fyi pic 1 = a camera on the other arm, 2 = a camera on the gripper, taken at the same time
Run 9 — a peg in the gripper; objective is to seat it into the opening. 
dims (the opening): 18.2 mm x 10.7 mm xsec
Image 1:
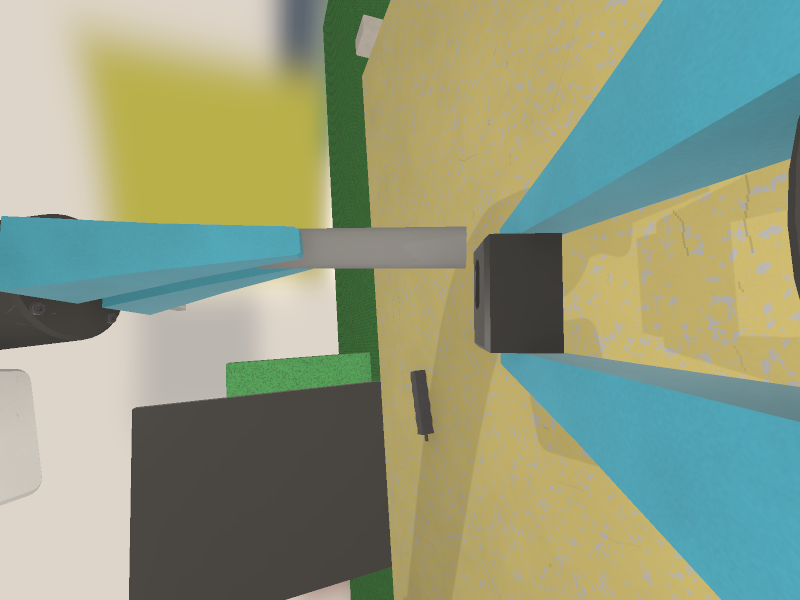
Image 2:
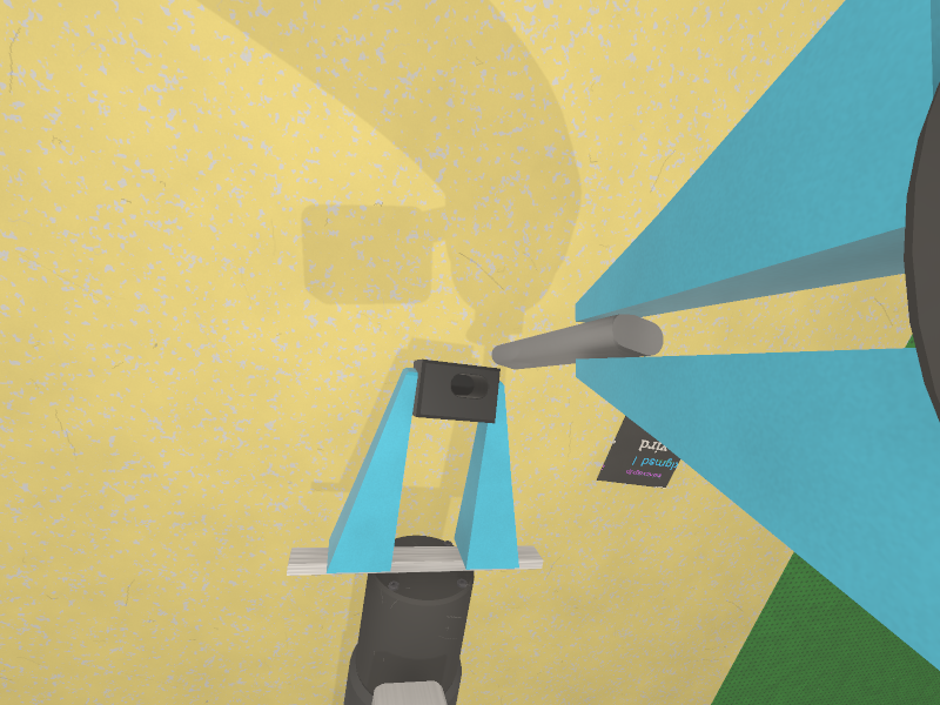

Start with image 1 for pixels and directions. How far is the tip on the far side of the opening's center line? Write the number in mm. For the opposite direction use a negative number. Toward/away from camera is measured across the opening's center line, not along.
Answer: 18

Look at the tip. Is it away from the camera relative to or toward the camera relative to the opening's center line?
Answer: Away

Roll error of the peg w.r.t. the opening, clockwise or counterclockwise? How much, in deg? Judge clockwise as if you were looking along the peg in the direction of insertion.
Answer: Clockwise, 10°

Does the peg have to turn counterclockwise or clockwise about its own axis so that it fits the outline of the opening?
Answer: Counterclockwise

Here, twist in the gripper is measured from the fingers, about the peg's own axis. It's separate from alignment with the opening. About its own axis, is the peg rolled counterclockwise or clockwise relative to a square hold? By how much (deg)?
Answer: Clockwise, 16°

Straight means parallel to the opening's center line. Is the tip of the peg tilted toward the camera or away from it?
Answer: toward

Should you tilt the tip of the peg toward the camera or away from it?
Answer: away

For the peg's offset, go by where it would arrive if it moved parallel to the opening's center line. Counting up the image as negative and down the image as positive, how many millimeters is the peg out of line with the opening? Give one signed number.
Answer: -14 mm

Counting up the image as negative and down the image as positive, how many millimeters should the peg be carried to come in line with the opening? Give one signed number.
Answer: +14 mm
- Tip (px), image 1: (465, 247)
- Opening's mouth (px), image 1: (477, 284)
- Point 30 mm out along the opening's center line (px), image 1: (395, 284)
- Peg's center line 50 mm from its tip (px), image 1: (346, 248)
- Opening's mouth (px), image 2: (470, 386)
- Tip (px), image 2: (508, 357)
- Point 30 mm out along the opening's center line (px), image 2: (492, 388)
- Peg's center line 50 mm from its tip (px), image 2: (562, 347)
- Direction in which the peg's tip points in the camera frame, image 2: [-0.31, 0.08, 0.95]
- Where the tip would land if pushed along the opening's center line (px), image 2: (506, 357)
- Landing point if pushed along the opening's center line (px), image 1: (471, 247)

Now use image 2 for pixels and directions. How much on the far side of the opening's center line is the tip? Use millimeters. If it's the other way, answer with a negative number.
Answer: 18
